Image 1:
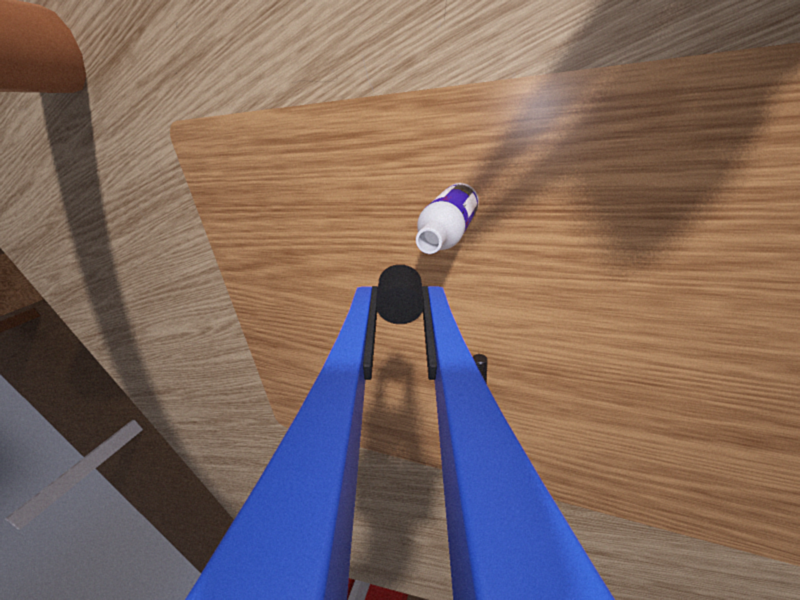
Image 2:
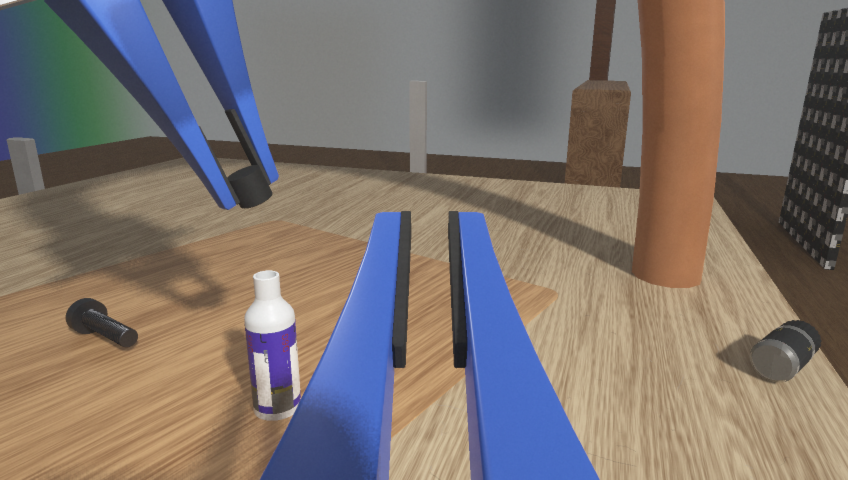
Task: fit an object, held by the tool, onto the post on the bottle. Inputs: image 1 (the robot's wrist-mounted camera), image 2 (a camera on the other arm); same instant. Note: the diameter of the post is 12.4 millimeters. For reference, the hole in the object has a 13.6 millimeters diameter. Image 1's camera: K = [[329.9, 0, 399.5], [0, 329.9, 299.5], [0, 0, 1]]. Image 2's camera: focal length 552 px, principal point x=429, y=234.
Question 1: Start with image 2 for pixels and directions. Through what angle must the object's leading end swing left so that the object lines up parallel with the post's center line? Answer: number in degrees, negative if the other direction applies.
+20
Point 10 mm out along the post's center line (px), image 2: x=264, y=255
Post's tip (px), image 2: x=266, y=275
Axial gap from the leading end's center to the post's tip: 37.1 mm
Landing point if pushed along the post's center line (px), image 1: x=426, y=248
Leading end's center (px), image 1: x=399, y=282
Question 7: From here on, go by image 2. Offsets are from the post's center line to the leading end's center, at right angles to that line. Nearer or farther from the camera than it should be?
farther
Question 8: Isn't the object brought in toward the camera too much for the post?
No
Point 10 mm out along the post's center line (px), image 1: x=422, y=248
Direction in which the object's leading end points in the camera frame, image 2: [0.30, 0.84, 0.45]
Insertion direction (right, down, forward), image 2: [-0.01, 0.95, 0.31]
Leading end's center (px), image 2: x=256, y=200
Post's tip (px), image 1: x=428, y=241
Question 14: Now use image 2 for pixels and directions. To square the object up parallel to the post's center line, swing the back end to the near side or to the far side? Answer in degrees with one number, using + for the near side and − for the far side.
-4
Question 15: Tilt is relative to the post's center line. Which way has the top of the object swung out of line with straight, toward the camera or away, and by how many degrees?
Toward the camera, 4°
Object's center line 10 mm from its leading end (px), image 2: x=247, y=181
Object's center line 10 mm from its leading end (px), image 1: x=399, y=298
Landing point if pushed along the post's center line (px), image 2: x=263, y=272
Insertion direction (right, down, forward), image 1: [0.34, -0.47, 0.81]
